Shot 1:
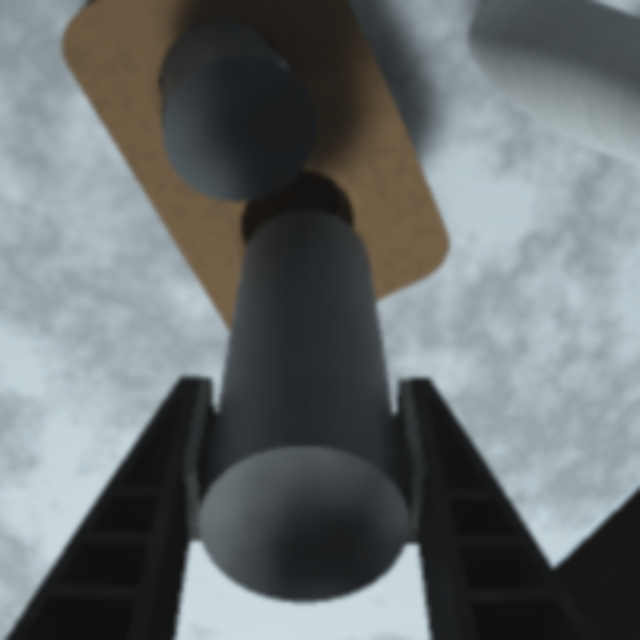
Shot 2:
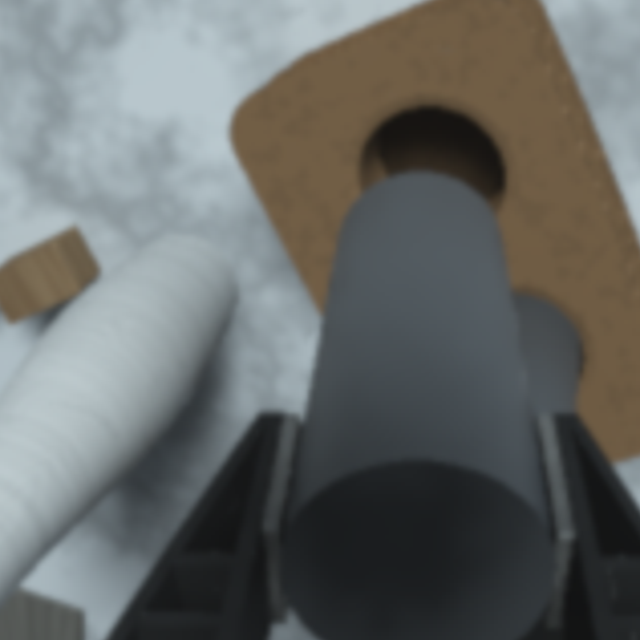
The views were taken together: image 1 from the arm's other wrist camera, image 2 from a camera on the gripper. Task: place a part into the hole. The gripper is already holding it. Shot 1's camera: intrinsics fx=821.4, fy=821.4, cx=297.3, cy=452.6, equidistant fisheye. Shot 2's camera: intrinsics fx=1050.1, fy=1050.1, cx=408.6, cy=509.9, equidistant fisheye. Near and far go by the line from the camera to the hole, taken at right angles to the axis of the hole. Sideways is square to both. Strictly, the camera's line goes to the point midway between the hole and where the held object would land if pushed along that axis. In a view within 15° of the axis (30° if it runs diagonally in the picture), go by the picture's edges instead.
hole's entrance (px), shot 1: [298, 225]
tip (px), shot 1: [306, 269]
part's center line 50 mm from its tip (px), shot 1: [305, 415]
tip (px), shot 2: [420, 250]
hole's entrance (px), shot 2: [430, 178]
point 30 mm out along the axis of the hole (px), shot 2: [398, 240]
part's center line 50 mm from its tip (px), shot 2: [418, 429]
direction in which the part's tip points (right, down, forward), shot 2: [0.01, -0.60, 0.80]
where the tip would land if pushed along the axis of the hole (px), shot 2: [447, 189]
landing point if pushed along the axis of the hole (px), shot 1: [285, 218]
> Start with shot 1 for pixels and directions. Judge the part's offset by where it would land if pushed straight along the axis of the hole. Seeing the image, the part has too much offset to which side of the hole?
The left
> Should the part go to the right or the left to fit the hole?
It should go to the right.
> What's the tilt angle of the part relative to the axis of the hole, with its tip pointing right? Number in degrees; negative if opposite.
9
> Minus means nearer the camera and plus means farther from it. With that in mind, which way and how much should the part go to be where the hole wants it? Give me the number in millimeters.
+3 mm
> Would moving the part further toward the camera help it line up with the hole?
No
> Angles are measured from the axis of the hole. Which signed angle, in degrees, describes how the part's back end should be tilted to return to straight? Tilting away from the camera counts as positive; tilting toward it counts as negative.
+4°
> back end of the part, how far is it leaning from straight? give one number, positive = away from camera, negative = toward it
-4°
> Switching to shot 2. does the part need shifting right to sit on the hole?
no
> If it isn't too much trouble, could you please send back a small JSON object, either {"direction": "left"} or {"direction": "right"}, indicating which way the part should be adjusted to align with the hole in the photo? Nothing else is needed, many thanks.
{"direction": "left"}
